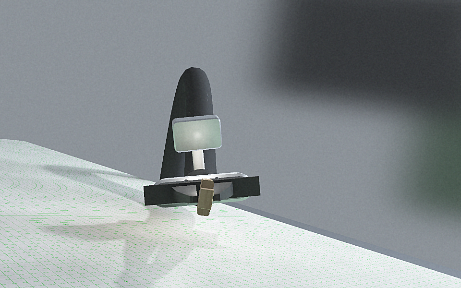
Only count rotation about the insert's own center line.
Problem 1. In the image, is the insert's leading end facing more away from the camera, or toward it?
toward
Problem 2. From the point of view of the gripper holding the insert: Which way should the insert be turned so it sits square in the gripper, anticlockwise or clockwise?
clockwise
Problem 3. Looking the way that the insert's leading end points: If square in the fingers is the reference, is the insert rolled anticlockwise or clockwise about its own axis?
anticlockwise
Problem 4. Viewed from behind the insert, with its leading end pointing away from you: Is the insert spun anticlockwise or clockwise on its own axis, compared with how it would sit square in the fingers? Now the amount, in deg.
anticlockwise, 13 degrees
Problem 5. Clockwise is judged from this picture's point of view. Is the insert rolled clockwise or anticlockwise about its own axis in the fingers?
clockwise
